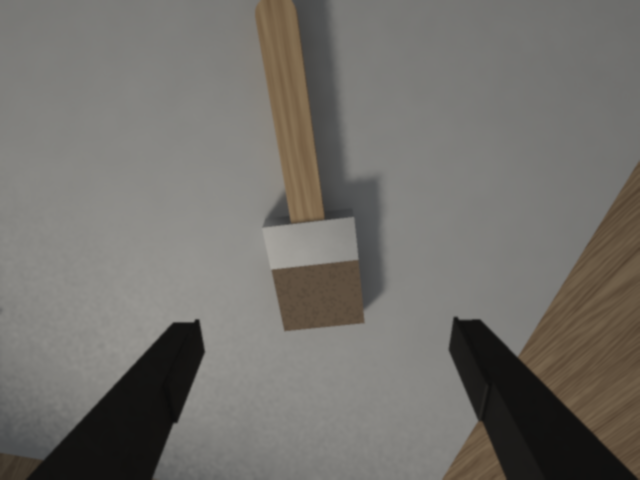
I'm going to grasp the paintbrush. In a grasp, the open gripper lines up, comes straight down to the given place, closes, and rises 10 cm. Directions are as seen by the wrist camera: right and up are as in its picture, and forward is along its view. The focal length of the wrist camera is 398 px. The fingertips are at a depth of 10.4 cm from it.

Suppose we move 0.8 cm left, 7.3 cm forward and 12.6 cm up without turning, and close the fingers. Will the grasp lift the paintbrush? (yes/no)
yes

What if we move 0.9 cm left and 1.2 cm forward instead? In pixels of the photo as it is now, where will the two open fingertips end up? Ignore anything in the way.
(185, 325) and (407, 323)

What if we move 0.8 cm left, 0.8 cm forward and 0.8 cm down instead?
(183, 355) and (412, 353)
